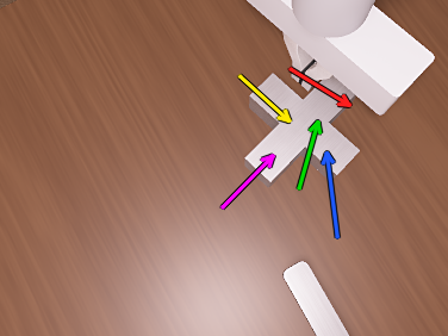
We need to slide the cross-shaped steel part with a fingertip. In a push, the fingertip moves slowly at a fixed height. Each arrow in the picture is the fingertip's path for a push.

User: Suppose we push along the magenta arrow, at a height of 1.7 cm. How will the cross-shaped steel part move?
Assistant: It slides along with almost no turn.
